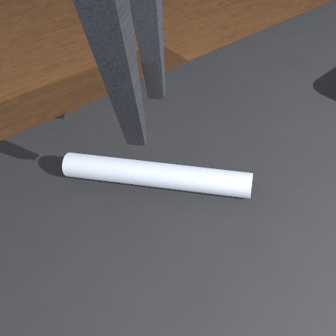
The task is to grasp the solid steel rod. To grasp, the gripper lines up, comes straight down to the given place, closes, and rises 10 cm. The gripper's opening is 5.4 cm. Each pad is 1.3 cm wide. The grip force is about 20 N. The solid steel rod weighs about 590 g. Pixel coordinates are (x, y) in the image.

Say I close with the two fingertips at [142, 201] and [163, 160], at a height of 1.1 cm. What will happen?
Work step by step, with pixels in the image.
Way in: clear.
The fingers overlap it by 1.2 cm from their tips.
Width at the pads: 2.3 cm
Once gripped, the pads press on it head-on.
Weight: about 590 g
Center of mass: [156, 174], 0.1 cm horizontally from the middle of where it's gripped
The pads can hold that.
Answer: It's held firmly, and lifts cleanly.
